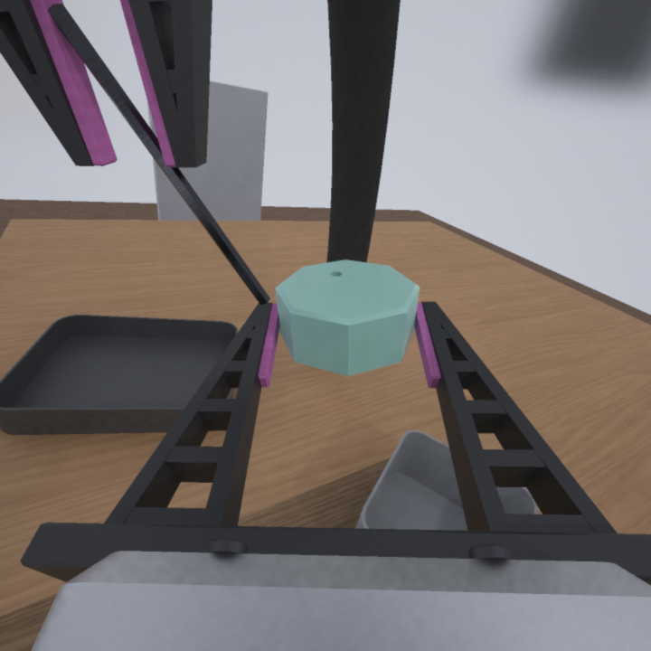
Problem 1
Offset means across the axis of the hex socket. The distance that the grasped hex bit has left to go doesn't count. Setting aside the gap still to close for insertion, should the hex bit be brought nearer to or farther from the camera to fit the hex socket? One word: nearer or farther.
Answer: farther

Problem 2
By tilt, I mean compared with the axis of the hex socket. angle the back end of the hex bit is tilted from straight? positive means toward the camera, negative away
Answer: -2°

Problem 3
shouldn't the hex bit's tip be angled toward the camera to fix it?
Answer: no

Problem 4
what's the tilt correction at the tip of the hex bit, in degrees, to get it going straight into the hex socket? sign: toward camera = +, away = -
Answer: -2°

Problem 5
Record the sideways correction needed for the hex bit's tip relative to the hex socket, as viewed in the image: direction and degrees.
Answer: Left, 27°

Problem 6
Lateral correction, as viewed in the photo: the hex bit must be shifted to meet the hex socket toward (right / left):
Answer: Right

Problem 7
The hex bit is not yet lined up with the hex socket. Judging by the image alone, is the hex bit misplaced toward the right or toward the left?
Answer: Toward the left

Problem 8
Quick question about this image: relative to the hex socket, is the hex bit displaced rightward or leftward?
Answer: It's displaced leftward.
